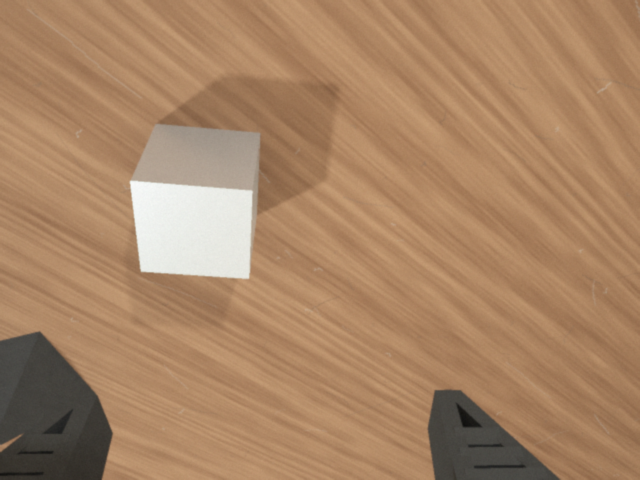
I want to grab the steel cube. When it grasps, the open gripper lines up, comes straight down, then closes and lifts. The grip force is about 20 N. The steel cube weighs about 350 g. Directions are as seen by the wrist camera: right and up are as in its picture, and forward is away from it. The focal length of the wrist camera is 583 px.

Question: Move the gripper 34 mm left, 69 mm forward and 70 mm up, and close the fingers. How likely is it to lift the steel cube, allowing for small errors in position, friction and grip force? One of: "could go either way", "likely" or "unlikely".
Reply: unlikely

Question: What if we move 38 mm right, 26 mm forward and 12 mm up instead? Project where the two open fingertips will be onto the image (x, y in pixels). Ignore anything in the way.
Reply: (305, 331) and (568, 327)

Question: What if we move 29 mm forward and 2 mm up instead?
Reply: (149, 371) and (408, 367)
